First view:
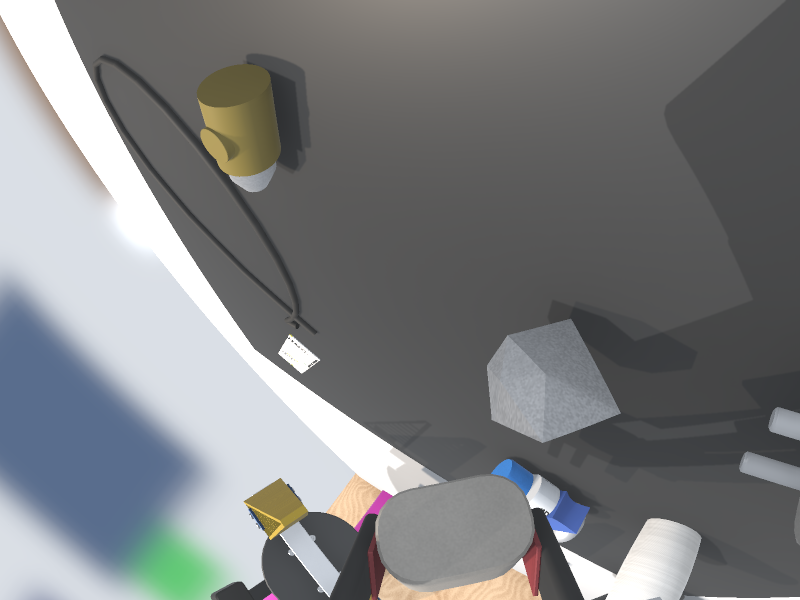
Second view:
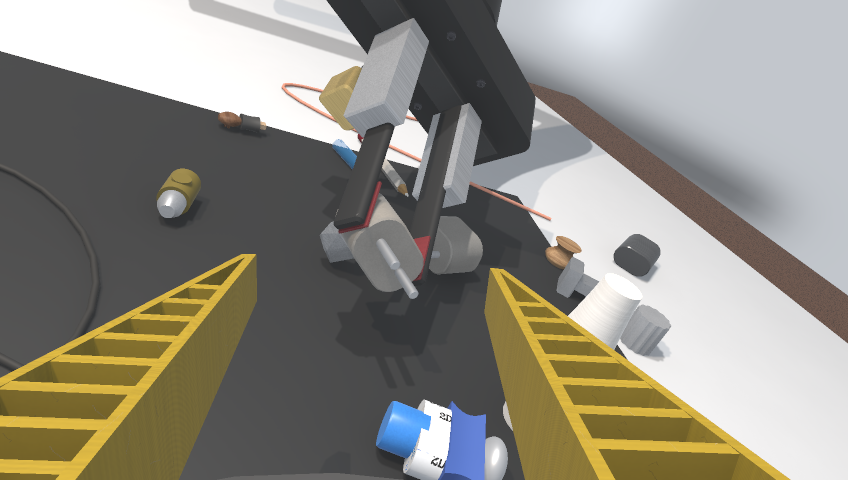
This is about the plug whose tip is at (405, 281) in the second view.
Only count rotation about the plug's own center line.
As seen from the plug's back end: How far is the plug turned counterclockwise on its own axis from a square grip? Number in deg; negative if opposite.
10.6
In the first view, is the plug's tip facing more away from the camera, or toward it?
away
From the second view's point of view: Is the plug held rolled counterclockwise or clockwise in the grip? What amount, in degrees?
10.6 degrees clockwise
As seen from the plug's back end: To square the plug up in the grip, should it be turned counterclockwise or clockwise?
clockwise
